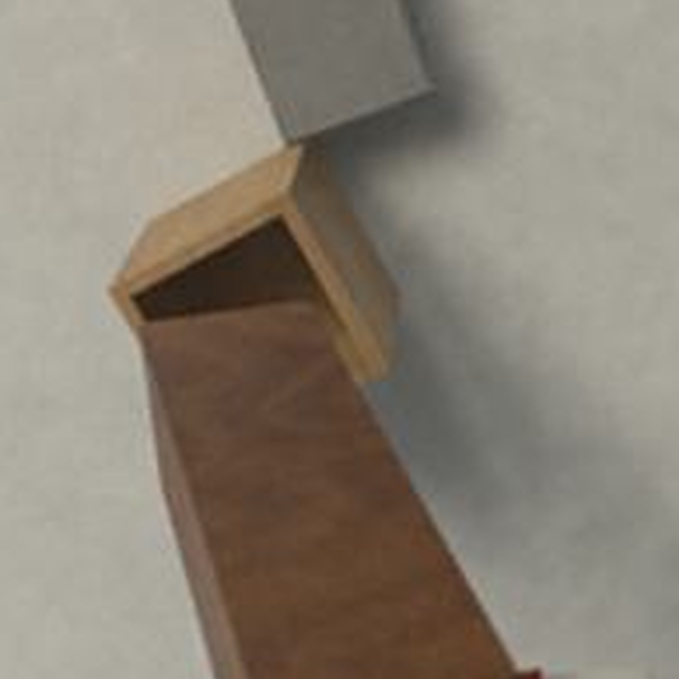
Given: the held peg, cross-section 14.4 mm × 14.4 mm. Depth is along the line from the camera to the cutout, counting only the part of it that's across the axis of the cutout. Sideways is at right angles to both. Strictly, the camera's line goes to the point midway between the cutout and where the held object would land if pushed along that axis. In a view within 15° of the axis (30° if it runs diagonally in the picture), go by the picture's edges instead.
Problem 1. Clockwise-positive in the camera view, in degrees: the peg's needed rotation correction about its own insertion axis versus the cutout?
-23°

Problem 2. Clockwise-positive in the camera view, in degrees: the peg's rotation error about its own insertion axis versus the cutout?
23°

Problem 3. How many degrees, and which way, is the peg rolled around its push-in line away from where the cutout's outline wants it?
23° clockwise.

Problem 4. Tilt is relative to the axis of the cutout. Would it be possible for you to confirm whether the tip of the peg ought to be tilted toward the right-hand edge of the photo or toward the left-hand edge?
It ought to be tilted toward the right-hand edge.

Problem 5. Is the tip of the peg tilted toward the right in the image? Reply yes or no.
no

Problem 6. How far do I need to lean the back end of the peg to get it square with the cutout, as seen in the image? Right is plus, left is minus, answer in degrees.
-12°
